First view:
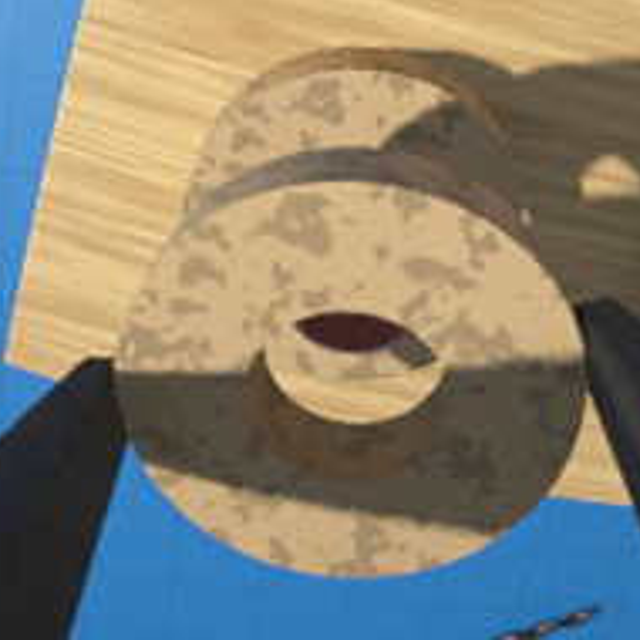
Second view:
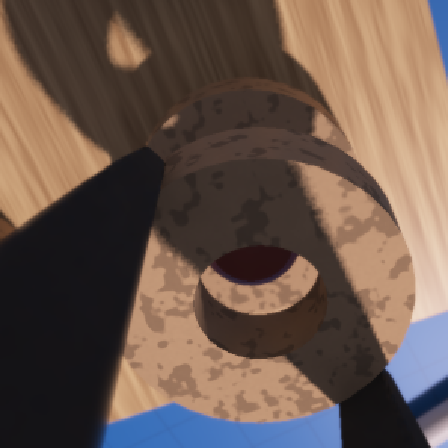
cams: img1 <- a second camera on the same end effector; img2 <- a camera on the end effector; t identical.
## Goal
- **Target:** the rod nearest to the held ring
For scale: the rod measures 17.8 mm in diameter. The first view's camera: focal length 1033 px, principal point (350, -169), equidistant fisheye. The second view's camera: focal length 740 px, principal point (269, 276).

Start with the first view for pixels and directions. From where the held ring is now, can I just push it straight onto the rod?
Not yet. Swing the held ring's back end 4.1° right and 4.1° away from the camera, pivoting on its leading end. Move the held ring 1.1 mm toward the camera. Then guide it straight on.
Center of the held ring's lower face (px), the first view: (355, 345)
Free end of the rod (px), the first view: (356, 297)
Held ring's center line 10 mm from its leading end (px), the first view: (349, 389)
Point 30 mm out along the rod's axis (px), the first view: (360, 447)
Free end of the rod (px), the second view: (251, 243)
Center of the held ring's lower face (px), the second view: (259, 263)
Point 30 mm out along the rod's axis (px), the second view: (256, 327)
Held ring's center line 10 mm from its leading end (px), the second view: (260, 296)
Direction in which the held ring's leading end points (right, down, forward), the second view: [-0.03, -0.51, 0.86]
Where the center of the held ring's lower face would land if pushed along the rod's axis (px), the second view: (257, 241)
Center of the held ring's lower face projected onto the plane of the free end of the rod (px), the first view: (354, 305)
